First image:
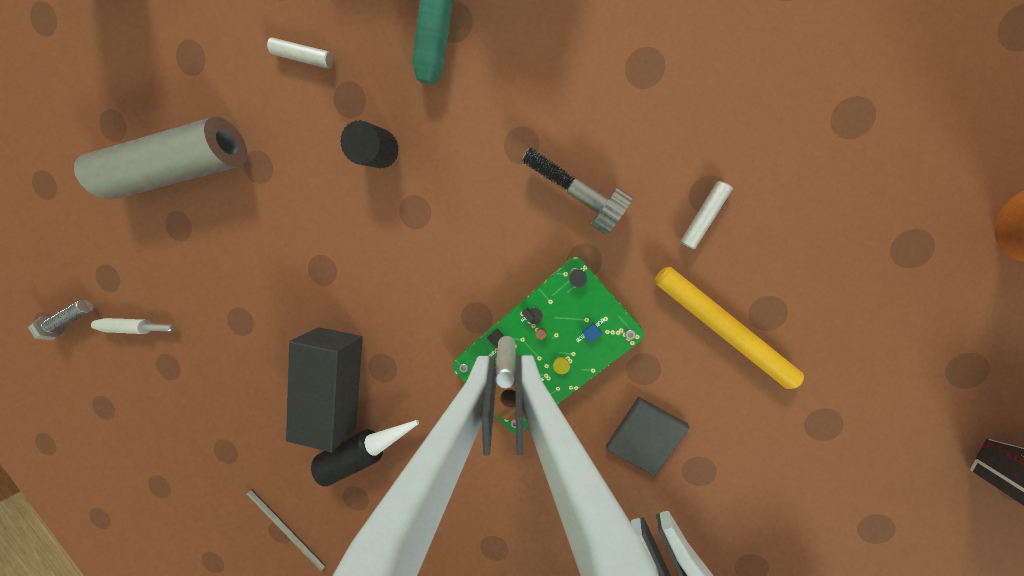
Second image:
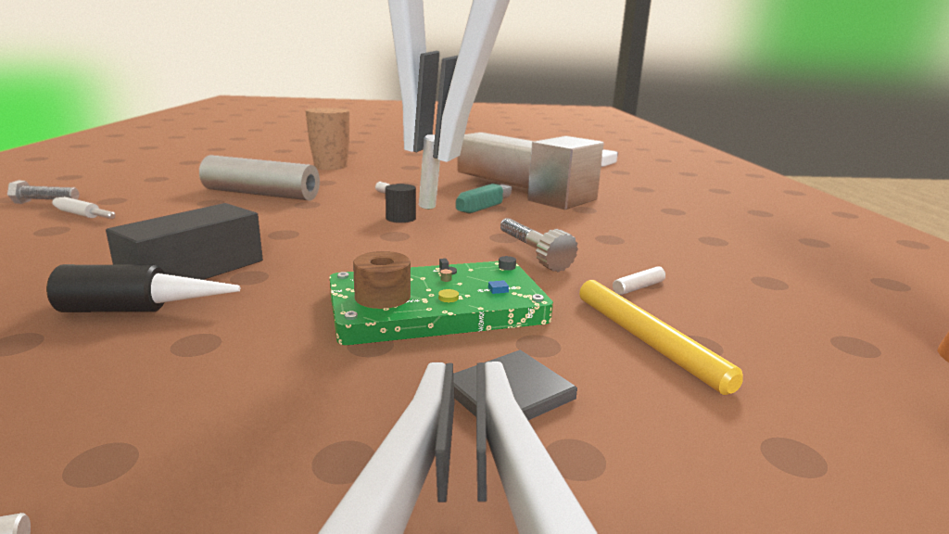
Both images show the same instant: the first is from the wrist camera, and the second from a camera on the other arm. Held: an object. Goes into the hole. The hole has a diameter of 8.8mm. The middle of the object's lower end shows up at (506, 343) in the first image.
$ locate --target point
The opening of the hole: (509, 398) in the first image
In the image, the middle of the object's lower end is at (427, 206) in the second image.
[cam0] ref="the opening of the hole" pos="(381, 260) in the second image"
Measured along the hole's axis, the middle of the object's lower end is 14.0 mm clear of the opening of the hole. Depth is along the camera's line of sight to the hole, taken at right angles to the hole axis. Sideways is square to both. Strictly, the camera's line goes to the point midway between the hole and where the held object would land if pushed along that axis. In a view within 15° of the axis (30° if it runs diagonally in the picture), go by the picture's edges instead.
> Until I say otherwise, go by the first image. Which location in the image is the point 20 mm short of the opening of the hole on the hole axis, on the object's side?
(502, 421)

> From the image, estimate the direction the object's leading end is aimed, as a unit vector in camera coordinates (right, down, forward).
[0.01, -0.28, 0.96]

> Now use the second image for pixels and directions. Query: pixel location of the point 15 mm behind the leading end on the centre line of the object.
(430, 171)

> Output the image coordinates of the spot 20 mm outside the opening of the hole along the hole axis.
(380, 209)

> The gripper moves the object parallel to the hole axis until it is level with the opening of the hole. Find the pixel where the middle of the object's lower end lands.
(426, 238)

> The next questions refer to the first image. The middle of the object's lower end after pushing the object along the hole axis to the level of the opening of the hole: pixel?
(512, 333)

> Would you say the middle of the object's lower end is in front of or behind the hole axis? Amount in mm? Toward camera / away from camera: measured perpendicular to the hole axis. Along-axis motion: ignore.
29.5 mm in front

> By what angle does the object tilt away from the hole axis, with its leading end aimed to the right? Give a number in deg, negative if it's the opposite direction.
-9

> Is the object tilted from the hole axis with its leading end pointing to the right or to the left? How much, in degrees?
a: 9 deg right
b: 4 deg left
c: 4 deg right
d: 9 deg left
d

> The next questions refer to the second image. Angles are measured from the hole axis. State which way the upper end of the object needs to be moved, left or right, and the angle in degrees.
Left, 4 degrees

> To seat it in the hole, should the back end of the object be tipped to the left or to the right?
left
